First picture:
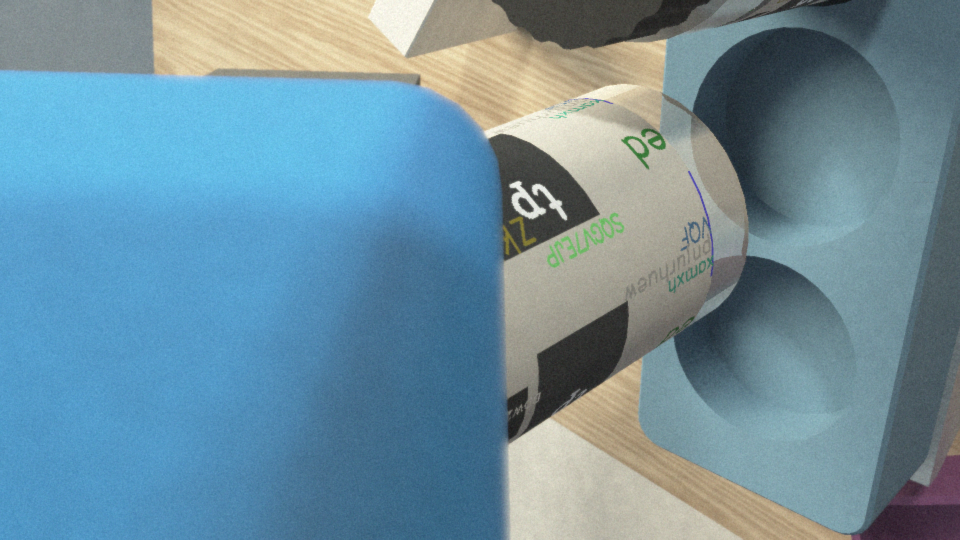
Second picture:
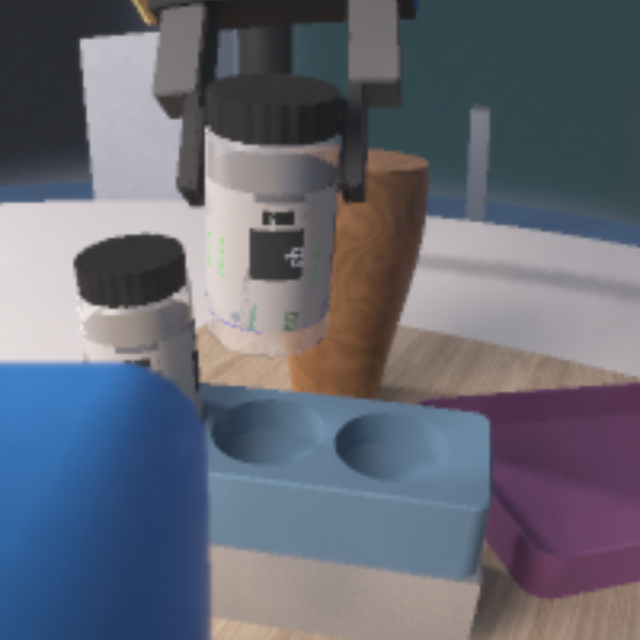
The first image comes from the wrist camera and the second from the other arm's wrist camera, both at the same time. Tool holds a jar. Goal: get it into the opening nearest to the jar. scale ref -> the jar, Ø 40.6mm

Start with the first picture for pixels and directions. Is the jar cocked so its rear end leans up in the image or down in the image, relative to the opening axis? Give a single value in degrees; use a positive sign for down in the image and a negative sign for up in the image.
2
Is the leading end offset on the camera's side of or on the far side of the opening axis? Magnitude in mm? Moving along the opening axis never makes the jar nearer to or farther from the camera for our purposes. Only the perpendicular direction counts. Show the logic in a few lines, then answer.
The first picture: leading end at (647, 203), opening at (786, 140)
The second picture: leading end at (267, 327), opening at (268, 430)
Let g be the gap along the axis, d the offset away from the first picture's camera, and s the offset downward in the first picture
s ≈ 0.2 mm
In the first picture it looks 23.4 mm out along the axis: 0.49 g + 0.87 d = 23.4
In the second picture it looks 35.0 mm out along the axis: 0.82 g - 0.54 d + 0.19 s = 35.0
Solving: g = 44.0 mm, d = 2.1 mm
Answer: 2.1 mm to the far side
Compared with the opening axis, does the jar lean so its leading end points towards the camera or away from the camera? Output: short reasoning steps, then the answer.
Leading end at (647, 203)
30 mm back along its center line: (516, 269)
If it were straight, that would be at (526, 257)
The difference has a component of 14.5 px away from the camera
At about 4.74 px/mm, that's 14.5 / 4.74 = 3.1 mm
Its rear end leans asin(3.1 / 30) = 6° that way, so its leading end points towards the camera
Answer: towards
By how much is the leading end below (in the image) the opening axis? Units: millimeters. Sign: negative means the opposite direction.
0.2
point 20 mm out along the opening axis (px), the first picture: (733, 164)
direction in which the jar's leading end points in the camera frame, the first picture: [0.74, -0.37, 0.56]
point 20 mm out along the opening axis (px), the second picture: (266, 384)
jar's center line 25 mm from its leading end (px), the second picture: (269, 262)
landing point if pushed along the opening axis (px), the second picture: (271, 433)
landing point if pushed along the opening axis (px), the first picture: (777, 145)
